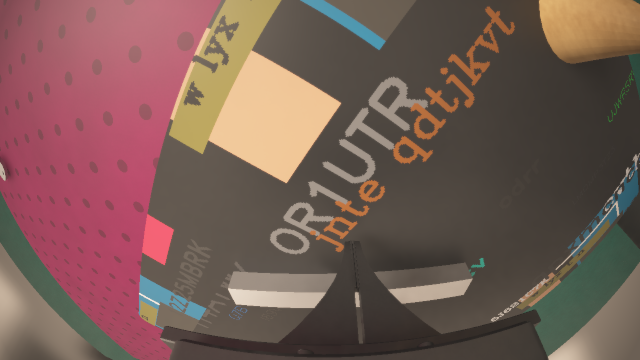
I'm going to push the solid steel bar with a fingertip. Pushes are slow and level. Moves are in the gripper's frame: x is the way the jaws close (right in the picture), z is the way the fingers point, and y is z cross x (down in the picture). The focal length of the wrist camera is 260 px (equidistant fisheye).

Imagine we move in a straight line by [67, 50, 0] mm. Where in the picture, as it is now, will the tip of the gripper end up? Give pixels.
[452, 292]

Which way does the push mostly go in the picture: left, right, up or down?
right

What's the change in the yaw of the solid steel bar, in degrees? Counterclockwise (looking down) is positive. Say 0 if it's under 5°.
-13
